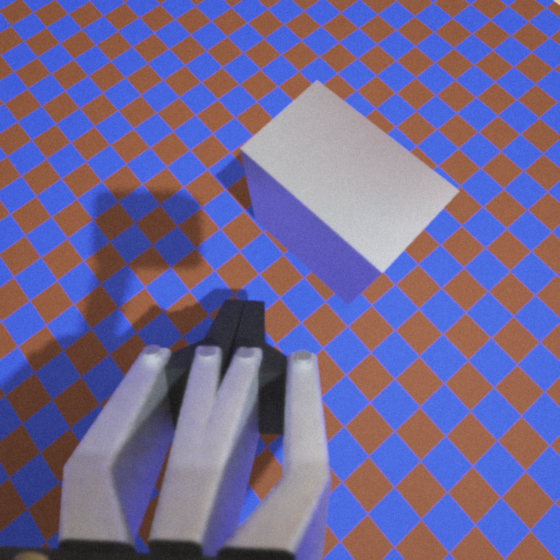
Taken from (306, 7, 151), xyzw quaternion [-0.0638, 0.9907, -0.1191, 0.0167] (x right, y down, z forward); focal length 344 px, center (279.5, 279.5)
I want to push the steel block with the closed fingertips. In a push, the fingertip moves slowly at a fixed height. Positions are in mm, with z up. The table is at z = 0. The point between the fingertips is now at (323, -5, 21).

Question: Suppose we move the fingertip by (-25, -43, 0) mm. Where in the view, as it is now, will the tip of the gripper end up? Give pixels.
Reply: (322, 228)

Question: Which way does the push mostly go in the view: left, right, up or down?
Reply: up

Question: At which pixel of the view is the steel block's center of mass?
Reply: (334, 208)

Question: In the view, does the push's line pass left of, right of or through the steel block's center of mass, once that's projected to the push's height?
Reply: Through it

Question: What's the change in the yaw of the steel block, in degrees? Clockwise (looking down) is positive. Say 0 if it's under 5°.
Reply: 0

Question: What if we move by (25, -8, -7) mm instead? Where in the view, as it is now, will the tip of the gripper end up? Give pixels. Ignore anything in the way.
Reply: (190, 300)

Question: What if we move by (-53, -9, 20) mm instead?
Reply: (404, 311)
